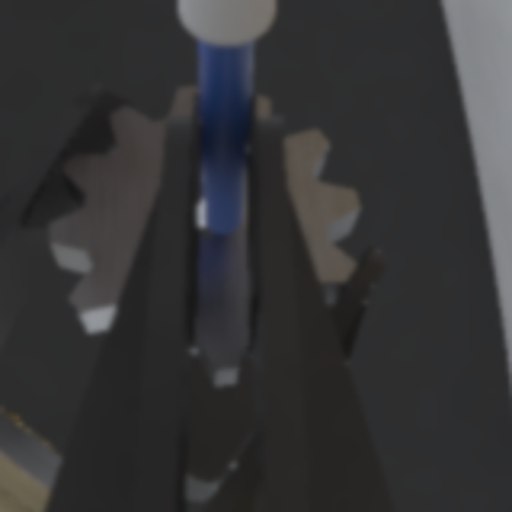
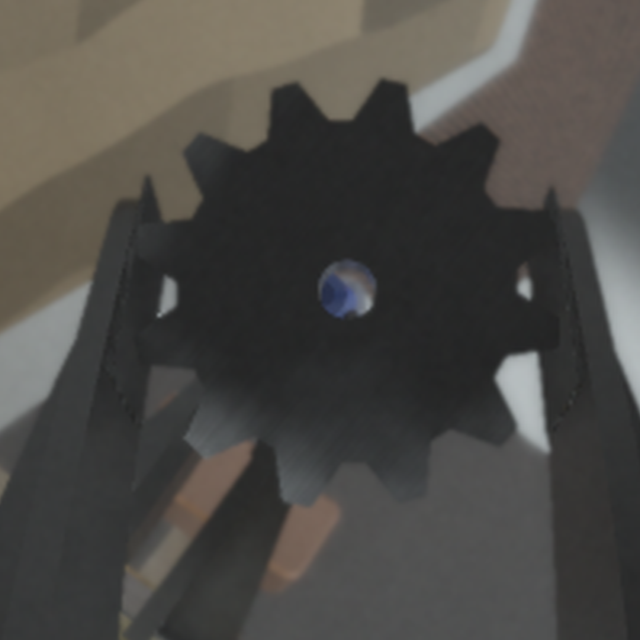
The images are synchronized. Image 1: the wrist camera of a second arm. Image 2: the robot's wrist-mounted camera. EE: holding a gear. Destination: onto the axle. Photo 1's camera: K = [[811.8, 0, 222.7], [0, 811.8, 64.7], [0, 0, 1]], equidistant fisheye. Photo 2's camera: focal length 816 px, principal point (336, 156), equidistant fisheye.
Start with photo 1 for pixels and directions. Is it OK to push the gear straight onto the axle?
No. Tilt the gear's tail end 3° toward the camera, pivoting on its leading end. Move the gear 3 mm right and 2 mm toward the camera. Then guide it straight on.
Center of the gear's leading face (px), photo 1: (205, 217)
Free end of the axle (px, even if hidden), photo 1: (222, 220)
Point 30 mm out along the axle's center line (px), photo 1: (221, 291)
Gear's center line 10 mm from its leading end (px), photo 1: (204, 241)
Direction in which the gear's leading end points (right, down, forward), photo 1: [0.03, -0.57, -0.82]
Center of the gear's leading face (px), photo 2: (347, 294)
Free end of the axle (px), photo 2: (322, 293)
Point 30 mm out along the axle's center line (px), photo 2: (299, 282)
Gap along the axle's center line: 3 mm
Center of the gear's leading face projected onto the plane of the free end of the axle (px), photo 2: (347, 295)
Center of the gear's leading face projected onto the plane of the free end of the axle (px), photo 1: (205, 210)
